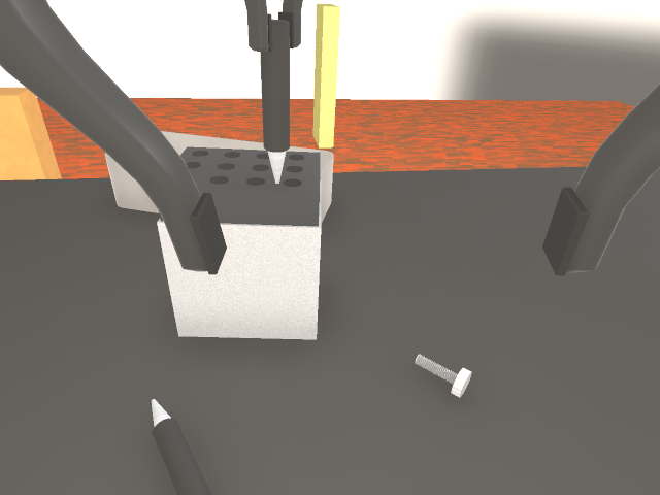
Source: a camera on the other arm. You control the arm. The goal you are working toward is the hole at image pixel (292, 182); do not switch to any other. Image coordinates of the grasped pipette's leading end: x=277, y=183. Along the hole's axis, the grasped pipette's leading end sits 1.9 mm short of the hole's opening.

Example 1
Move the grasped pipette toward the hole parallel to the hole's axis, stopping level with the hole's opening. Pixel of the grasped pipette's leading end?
x=277, y=185

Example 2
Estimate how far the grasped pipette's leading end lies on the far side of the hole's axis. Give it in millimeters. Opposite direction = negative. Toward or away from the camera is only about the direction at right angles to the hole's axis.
-4.7

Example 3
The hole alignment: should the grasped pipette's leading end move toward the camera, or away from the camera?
Away

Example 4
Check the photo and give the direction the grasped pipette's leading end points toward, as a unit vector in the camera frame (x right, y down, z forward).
[-0.05, 0.85, 0.53]

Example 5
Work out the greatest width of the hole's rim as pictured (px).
20 px

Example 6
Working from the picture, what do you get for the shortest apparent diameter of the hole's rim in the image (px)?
8 px

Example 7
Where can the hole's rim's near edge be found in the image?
x=292, y=186

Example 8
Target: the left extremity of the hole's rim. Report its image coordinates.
x=282, y=182
